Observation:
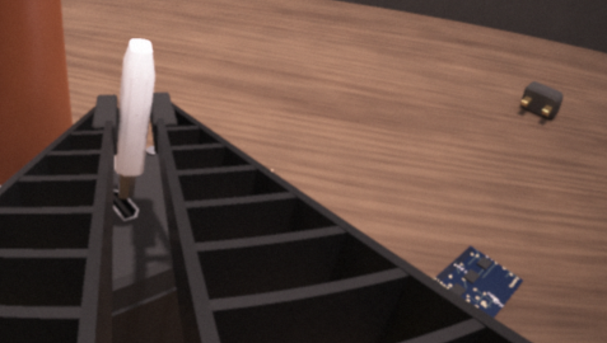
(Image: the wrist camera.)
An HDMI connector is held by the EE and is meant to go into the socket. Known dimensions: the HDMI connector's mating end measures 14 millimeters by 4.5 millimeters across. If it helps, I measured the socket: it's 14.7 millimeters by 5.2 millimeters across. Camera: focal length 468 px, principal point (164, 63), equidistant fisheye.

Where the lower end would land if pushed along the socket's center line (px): (126, 209)
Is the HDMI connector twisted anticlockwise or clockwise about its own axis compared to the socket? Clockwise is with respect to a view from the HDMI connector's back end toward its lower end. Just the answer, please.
Clockwise
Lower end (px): (125, 186)
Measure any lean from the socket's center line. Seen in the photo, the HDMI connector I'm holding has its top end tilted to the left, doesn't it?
No
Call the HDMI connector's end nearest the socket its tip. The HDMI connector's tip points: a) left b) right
a
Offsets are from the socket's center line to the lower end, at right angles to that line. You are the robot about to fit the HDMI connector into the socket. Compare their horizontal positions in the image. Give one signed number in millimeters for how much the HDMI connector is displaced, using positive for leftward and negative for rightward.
-1.4 mm
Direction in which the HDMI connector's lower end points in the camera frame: [-0.12, 0.95, 0.30]
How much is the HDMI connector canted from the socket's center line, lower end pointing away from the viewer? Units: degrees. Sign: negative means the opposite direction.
-2.9
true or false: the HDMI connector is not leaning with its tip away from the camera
true
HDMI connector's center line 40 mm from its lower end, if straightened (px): (125, 60)
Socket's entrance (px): (121, 203)
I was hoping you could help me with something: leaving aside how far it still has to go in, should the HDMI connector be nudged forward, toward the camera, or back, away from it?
back
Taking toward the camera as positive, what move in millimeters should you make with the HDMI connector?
-2.9 mm
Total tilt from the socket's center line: 6.2°
